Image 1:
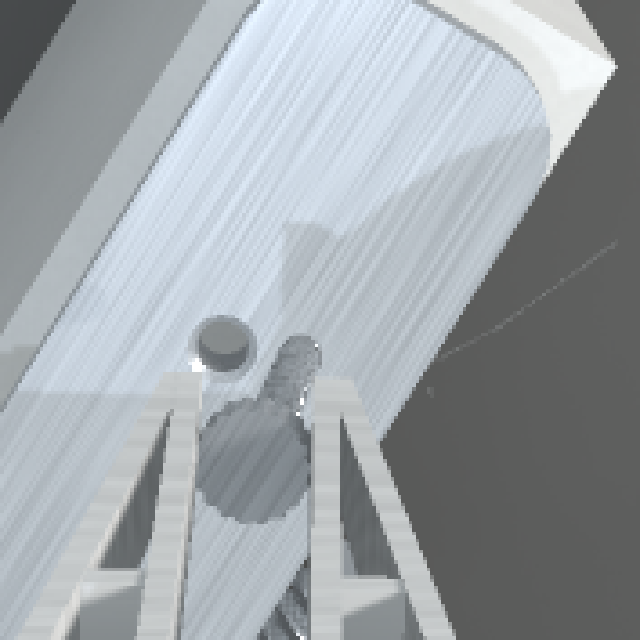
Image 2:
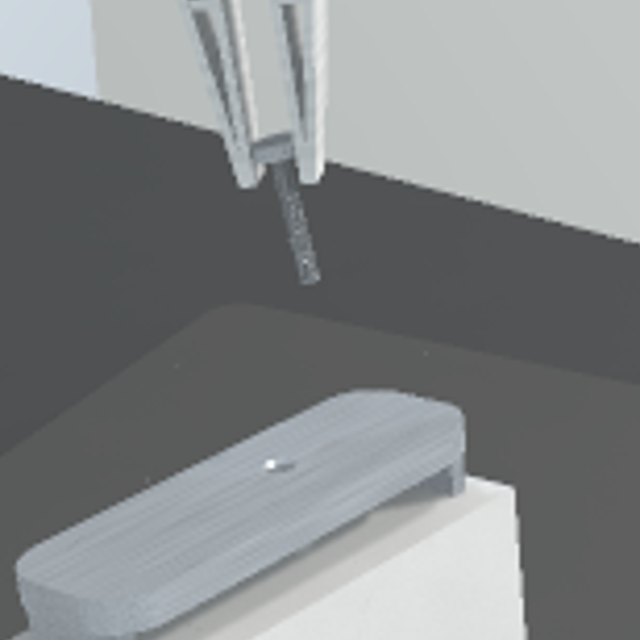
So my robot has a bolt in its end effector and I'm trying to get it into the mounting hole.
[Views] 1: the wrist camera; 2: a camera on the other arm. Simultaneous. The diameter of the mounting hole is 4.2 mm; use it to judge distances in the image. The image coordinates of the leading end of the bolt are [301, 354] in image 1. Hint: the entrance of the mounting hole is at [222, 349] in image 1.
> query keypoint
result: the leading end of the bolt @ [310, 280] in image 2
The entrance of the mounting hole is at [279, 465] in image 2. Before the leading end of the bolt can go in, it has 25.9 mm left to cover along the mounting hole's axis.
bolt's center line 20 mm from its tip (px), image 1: [254, 460]
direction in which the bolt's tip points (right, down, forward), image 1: [0.11, -0.11, 0.99]
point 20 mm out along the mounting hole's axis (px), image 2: [262, 339]
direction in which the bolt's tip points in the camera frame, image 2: [0.24, 0.84, 0.49]
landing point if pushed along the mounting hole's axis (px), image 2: [330, 444]
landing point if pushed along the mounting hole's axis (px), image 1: [303, 253]
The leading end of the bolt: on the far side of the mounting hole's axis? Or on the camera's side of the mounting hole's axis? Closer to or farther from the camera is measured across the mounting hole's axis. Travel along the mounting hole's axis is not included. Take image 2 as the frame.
far side
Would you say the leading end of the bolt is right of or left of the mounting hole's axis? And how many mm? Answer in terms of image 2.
right, 8.1 mm
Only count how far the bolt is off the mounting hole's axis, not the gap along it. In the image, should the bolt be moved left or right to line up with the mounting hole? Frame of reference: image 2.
Left
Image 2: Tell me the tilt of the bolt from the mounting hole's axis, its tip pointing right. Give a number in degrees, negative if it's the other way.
+8
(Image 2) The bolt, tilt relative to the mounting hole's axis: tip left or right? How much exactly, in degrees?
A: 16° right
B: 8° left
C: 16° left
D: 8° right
D
